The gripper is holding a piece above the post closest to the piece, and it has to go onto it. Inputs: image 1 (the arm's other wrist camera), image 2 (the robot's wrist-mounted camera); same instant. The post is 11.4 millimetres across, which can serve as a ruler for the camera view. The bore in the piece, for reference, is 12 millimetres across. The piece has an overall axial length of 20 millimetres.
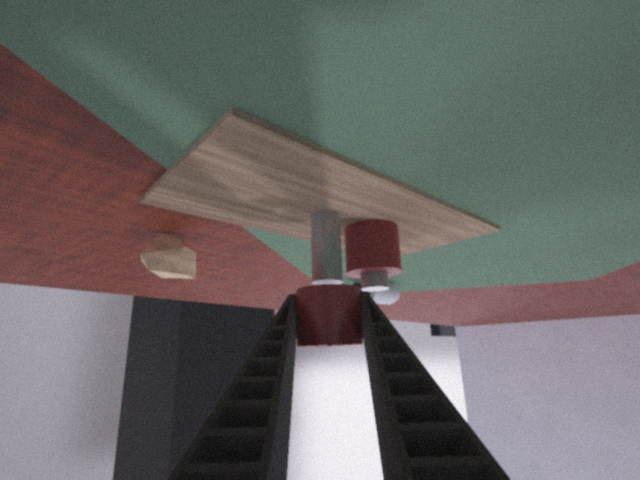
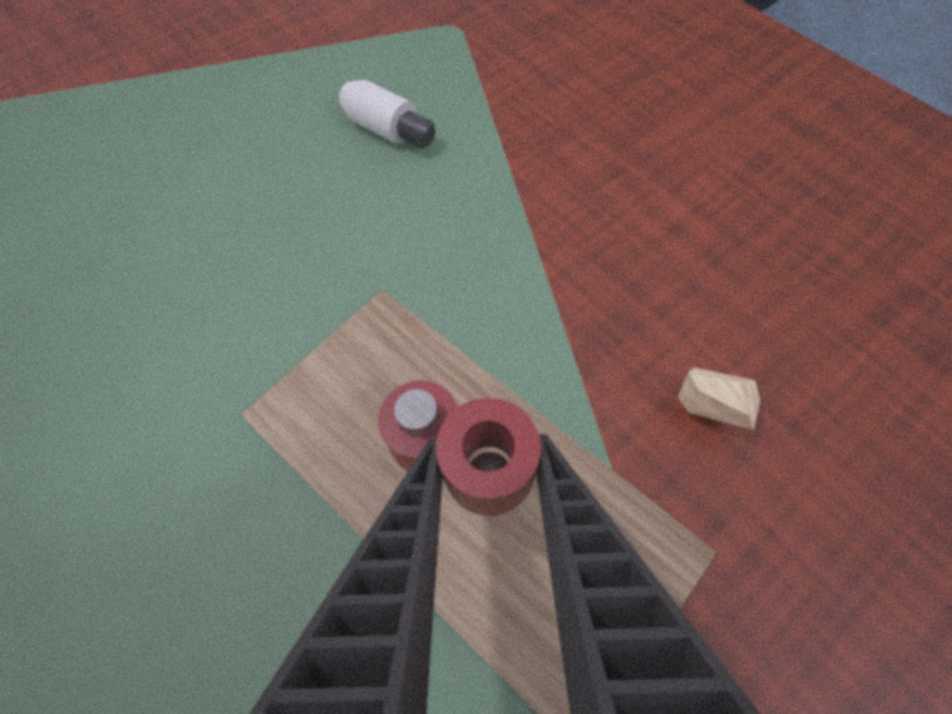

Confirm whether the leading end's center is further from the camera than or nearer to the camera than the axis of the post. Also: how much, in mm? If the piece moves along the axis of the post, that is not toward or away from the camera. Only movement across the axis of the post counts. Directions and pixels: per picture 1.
0.0 mm
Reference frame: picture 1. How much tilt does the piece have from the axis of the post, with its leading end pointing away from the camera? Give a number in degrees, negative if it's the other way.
0
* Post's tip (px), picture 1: (327, 282)
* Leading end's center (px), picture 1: (327, 289)
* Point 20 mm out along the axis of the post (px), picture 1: (329, 338)
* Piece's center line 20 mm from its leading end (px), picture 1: (330, 345)
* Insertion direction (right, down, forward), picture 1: [-0.03, -0.96, 0.29]
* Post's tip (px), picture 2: (489, 472)
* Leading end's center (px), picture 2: (489, 470)
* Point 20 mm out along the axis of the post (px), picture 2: (488, 449)
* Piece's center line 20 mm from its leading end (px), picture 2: (488, 445)
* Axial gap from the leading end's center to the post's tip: 2.5 mm
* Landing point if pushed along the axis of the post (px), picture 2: (489, 472)
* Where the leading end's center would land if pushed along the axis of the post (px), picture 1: (327, 282)
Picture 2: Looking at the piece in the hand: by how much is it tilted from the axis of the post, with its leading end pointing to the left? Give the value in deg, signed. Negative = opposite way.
0
